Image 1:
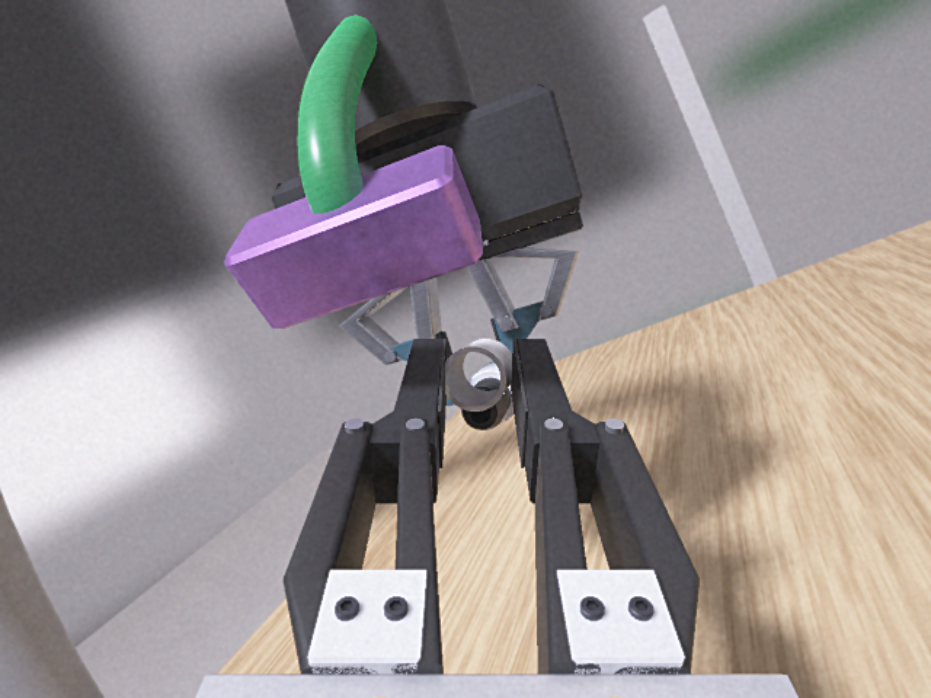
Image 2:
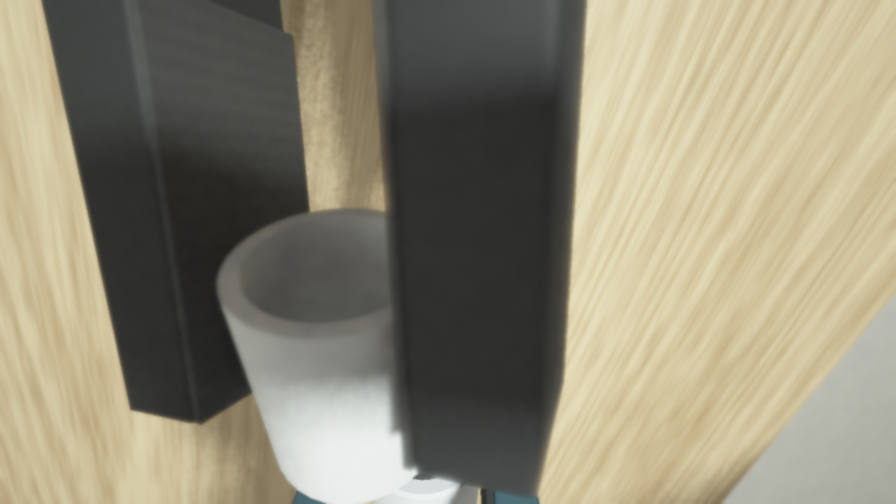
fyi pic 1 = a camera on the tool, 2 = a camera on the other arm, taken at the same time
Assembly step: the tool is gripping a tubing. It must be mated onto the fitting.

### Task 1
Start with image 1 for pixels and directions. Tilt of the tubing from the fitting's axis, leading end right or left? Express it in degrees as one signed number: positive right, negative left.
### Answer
0.0
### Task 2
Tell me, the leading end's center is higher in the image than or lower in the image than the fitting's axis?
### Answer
Higher
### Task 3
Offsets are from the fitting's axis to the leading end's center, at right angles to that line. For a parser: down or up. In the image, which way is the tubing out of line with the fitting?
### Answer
up
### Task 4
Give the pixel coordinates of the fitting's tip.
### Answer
(479, 412)
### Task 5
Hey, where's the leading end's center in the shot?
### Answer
(486, 367)
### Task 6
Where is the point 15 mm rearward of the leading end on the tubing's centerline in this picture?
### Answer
(479, 374)
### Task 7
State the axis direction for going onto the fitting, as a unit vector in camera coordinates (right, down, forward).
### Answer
[0.20, -0.11, 0.97]
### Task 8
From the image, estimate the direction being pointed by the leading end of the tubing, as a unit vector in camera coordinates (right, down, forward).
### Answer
[0.20, -0.11, 0.97]
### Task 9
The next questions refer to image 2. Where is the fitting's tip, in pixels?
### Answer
(423, 338)
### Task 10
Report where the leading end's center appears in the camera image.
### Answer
(359, 422)
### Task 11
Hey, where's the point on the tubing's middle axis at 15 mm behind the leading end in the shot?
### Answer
(347, 338)
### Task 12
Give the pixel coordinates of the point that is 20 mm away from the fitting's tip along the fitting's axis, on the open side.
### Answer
(422, 229)
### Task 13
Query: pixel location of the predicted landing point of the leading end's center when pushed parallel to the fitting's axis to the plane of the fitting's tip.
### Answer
(359, 422)
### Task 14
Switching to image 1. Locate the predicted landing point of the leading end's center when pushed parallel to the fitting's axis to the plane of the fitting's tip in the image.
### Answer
(486, 367)
